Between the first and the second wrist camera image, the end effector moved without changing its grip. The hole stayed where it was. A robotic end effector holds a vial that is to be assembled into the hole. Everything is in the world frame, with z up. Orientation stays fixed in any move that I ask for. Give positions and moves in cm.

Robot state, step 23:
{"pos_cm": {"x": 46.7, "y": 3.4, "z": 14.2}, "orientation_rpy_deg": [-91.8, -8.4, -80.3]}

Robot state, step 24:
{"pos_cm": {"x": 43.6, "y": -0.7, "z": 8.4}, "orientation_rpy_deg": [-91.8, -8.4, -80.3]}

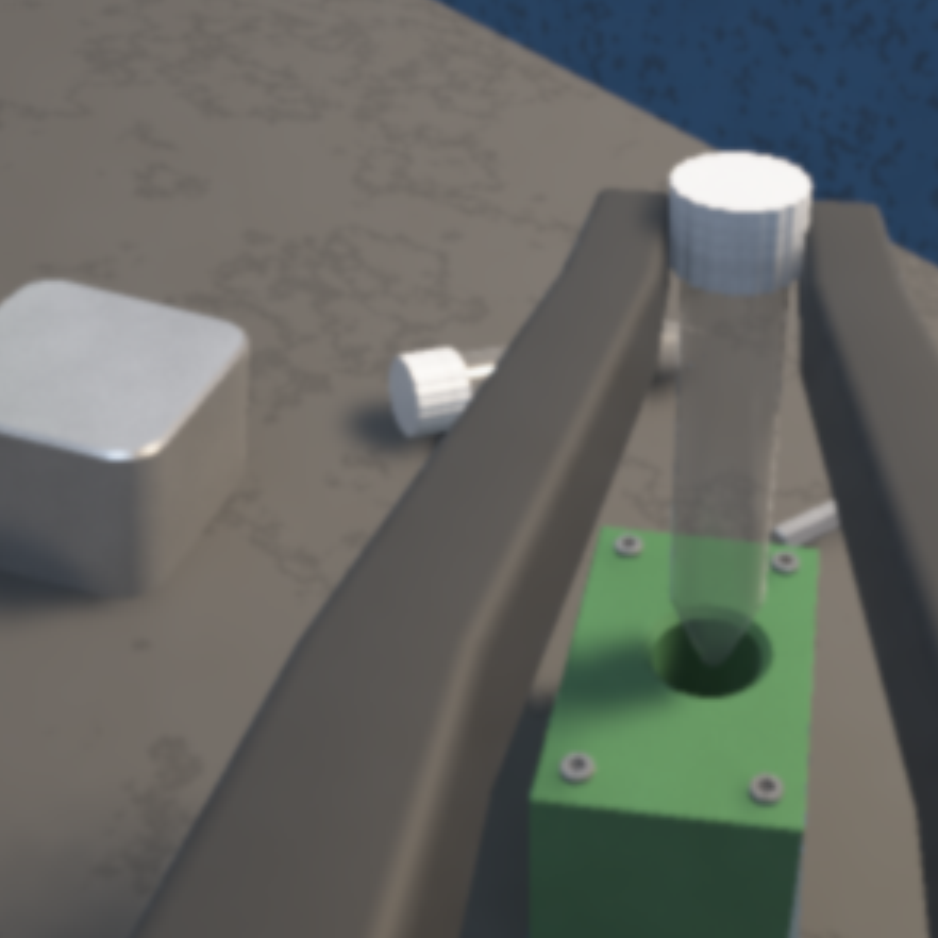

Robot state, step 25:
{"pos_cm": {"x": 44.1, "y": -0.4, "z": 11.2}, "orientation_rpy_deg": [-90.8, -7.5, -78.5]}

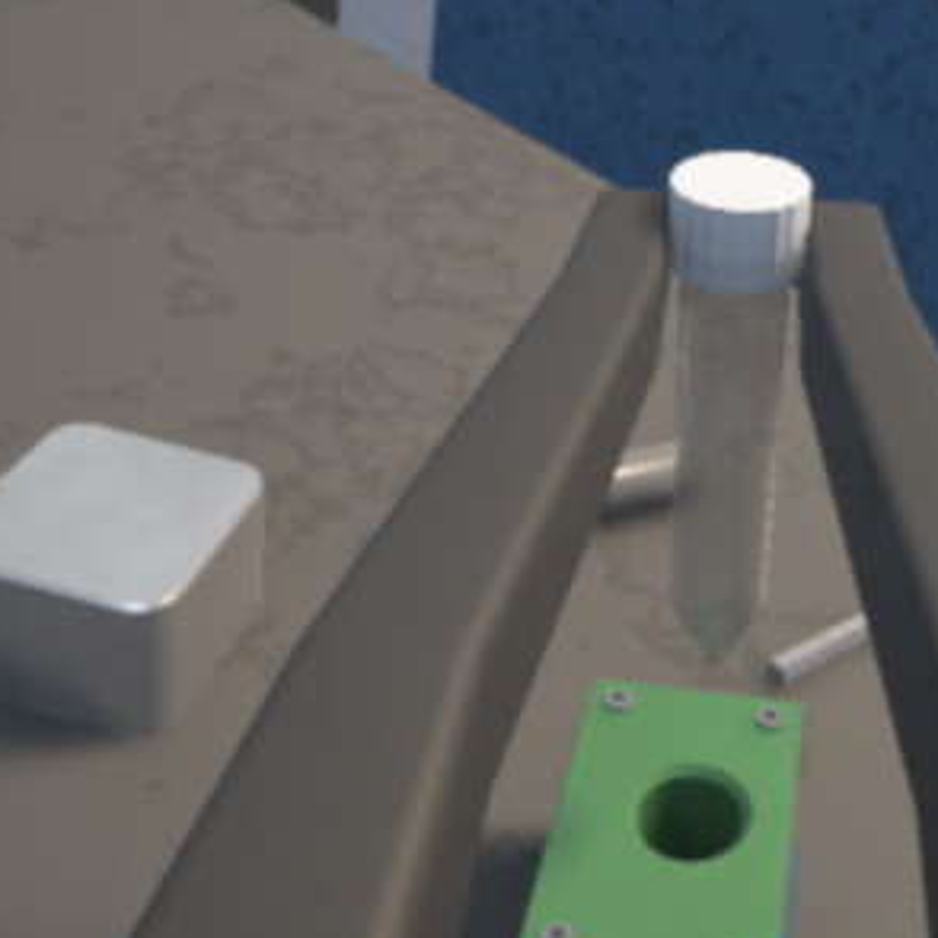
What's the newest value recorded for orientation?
[-90.8, -7.5, -78.5]
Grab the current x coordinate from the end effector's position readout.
44.1 cm
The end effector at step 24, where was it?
{"x": 43.6, "y": -0.7, "z": 8.4}
